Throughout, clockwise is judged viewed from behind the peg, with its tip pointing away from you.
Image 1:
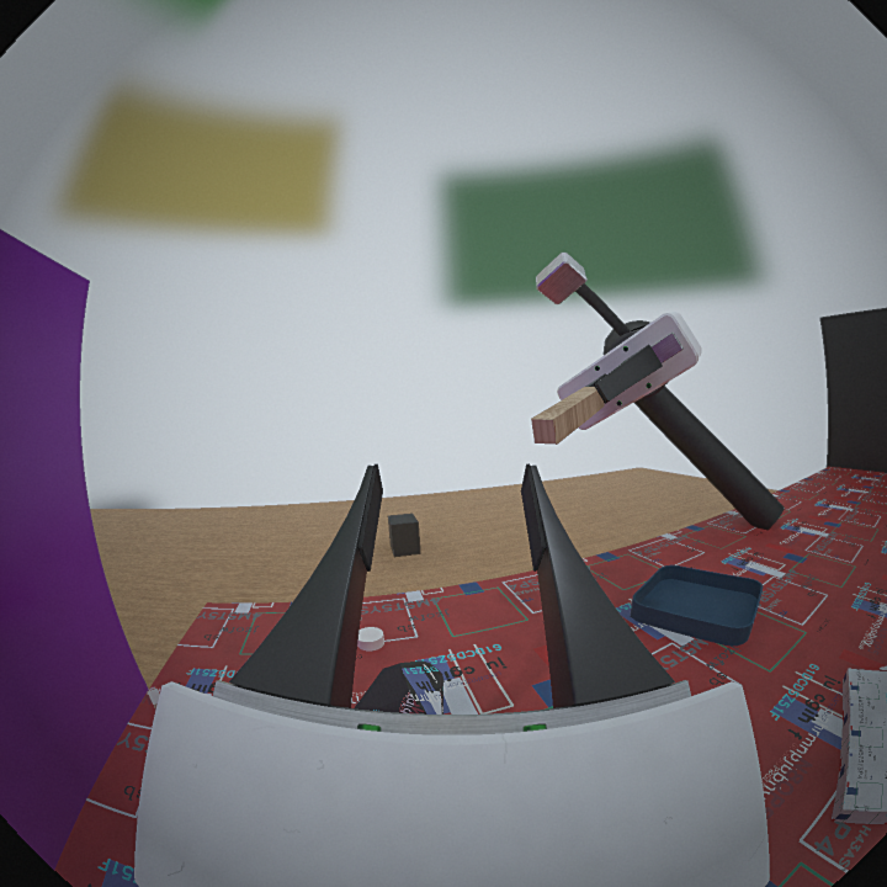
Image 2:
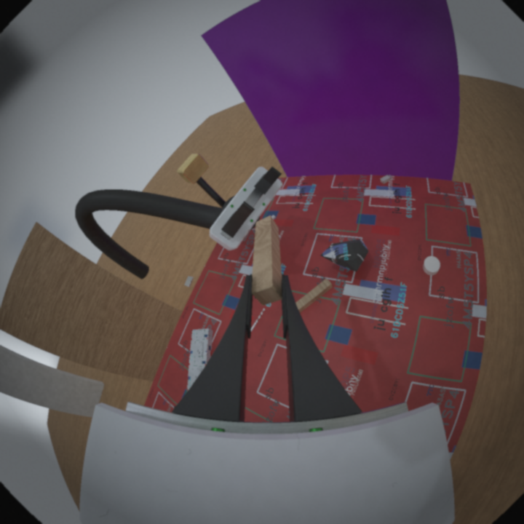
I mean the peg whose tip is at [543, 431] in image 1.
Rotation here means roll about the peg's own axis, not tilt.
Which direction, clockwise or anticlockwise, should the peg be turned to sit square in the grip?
Clockwise
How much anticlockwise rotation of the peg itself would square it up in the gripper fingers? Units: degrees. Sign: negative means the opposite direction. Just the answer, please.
-28
